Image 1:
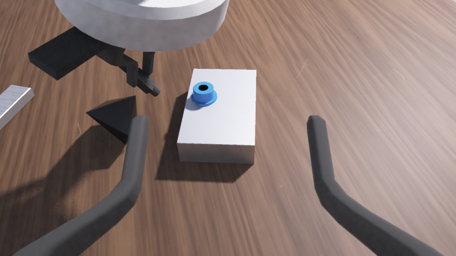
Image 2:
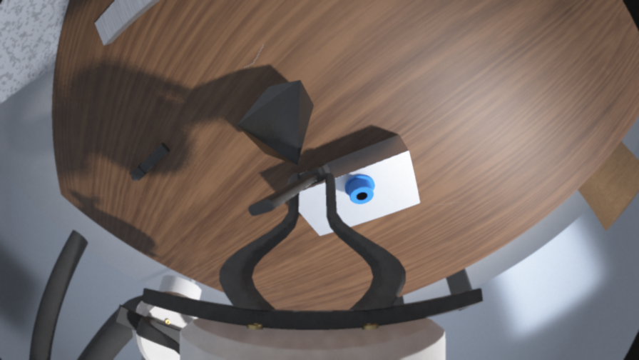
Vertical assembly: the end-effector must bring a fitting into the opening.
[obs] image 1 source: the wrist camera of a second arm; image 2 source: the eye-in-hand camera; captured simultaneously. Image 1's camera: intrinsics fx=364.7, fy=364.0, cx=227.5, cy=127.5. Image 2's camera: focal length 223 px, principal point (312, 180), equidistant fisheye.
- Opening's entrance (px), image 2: (361, 196)
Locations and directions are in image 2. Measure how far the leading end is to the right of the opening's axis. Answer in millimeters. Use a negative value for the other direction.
-18
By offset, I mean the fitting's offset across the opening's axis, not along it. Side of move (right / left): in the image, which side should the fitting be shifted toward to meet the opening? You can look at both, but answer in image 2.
Right
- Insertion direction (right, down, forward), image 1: [0.03, 0.71, 0.70]
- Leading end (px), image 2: (323, 170)
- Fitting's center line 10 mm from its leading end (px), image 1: (146, 84)
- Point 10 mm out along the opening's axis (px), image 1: (202, 75)
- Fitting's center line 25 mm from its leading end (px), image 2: (305, 180)
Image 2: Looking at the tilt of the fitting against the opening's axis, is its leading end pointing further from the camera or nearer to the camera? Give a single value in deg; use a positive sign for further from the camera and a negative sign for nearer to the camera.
31.7
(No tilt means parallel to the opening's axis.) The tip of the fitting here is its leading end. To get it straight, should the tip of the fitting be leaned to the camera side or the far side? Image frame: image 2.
Lean it 31.7° to the camera side.
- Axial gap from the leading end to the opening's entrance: 3 mm
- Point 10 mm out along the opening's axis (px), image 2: (364, 209)
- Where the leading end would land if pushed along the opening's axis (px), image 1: (157, 96)
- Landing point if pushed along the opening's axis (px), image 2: (323, 166)
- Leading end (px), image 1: (157, 93)
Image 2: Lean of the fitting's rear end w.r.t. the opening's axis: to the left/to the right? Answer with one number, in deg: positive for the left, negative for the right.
13.0
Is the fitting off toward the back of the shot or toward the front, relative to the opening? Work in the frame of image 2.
Toward the front
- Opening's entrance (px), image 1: (203, 87)
